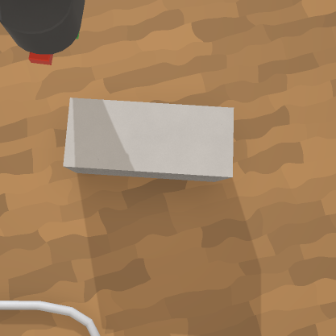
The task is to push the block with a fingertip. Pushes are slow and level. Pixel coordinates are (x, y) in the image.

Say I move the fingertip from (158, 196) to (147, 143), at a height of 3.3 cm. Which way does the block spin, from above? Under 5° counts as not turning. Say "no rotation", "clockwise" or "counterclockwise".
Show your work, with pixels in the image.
In the image, it goes mostly up.
The center of mass is at (148, 143).
The push's line passes through the center of mass.
Pushing up, through the center of mass, slides it with almost no turn.
Answer: no rotation
